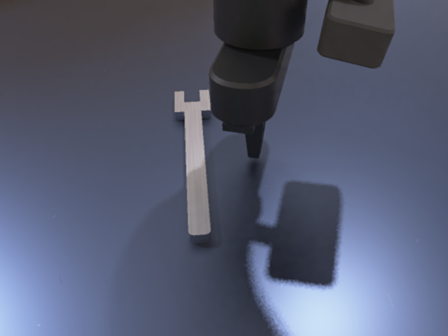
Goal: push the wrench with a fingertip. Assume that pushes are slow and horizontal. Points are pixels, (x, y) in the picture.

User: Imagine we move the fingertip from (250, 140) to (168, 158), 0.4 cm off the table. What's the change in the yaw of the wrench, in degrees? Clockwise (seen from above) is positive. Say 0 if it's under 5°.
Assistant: 20
